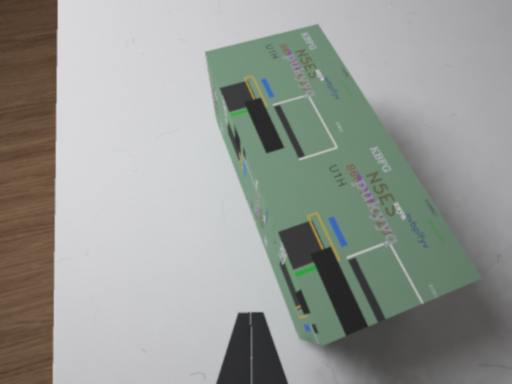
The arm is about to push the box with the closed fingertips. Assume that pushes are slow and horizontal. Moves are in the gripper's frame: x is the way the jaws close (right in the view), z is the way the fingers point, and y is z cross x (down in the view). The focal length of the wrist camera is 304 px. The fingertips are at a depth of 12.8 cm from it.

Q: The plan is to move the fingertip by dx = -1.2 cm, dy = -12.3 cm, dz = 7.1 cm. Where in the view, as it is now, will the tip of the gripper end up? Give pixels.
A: (227, 70)

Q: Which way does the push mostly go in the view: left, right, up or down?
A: up

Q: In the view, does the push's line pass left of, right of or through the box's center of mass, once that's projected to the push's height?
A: Left of it

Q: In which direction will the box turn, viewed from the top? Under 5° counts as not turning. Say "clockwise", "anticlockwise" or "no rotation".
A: clockwise
